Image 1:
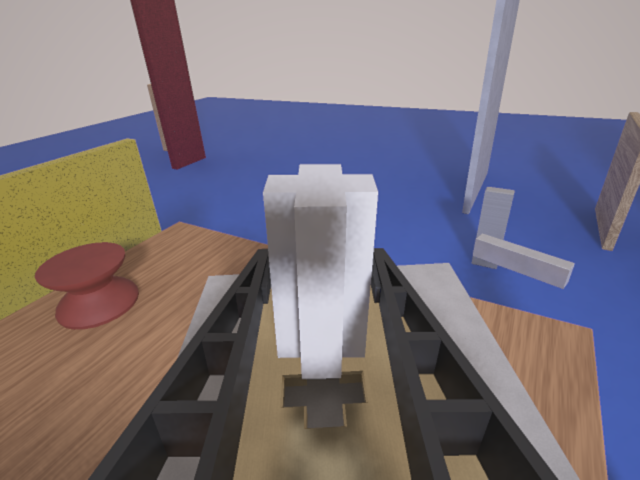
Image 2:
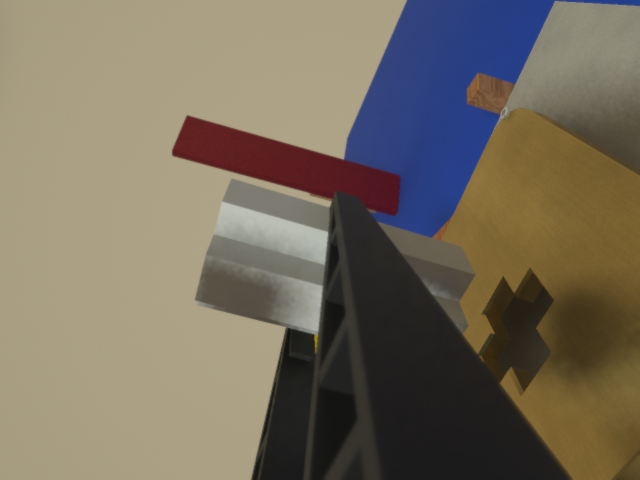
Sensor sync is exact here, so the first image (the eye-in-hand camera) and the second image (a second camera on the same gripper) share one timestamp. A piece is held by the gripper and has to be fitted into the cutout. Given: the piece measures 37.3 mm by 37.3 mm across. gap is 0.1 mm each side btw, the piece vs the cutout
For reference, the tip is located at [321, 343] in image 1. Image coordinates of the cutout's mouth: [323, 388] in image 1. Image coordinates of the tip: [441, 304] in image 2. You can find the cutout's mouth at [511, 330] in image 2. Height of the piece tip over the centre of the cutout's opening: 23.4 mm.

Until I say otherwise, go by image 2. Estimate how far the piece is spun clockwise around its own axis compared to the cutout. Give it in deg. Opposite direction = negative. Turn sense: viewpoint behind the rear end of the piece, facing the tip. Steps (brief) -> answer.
Across its tip, its midline runs from [418, 344] to [468, 260]
Matched to the cutout, that would run from [418, 345] to [467, 259]
So it's rolled about 2° clockwise
Answer: +2

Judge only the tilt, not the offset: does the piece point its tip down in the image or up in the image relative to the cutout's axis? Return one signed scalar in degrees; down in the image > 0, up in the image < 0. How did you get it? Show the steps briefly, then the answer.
Tip at [441, 304]
50 mm back along its center line: [297, 265]
If it were straight, that would be at [295, 268]
The difference has a component of 3.6 px up in the image
At about 3.18 px/mm, that's 3.6 / 3.18 = 1.1 mm
Its rear end leans asin(1.1 / 50) = 1° that way, so its tip points down in the image
Answer: +1

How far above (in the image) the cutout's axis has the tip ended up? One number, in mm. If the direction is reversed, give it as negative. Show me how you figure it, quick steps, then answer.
Tip at [441, 304], cutout at [511, 330]
Gap along the axis ≈ 23.4 mm
Pushed straight in, it lands at [505, 320]
Its miss has a component of 8.6 px up in the image
Scale that way ≈ 3.02 px/mm
Offset = 8.6 / 3.02 = 2.8 mm
Answer: +2.8

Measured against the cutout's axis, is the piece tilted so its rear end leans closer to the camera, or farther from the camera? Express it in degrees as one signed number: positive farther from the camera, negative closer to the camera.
-2

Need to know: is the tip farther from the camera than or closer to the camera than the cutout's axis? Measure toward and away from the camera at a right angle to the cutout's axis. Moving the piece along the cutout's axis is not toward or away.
Farther

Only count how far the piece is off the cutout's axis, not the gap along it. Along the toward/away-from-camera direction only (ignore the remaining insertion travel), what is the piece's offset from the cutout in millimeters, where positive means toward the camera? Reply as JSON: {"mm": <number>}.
{"mm": -4.3}

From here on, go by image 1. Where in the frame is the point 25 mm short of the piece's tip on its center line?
[321, 300]

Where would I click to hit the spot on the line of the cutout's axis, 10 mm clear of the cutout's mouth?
[322, 373]

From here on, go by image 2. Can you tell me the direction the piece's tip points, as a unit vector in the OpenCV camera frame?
[0.95, 0.27, 0.16]

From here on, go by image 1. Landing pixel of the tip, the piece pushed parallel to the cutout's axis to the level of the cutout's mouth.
[323, 379]

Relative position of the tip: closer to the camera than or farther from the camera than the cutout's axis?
Farther

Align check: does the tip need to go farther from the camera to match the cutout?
No

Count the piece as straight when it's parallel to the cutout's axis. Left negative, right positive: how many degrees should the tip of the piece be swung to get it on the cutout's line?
2°

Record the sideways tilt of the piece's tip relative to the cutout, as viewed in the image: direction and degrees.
Left, 2°
